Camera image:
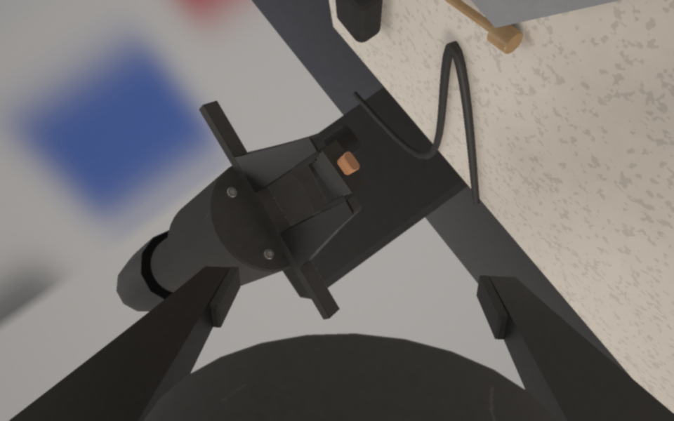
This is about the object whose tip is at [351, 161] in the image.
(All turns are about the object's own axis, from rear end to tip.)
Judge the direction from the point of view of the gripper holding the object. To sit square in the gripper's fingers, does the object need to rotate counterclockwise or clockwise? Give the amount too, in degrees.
Counterclockwise, 5°
